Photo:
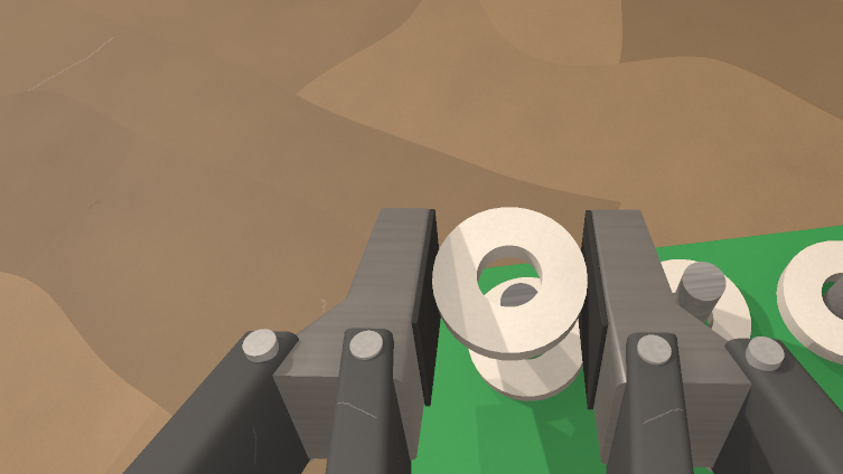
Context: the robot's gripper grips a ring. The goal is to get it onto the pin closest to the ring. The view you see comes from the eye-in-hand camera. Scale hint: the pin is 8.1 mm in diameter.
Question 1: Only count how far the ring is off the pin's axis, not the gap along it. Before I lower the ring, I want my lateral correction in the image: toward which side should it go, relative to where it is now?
The right.
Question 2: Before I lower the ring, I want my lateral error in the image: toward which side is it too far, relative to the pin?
The left.
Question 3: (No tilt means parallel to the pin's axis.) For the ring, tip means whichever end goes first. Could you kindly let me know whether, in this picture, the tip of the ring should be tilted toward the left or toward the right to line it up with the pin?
The tip should be tilted toward the right.
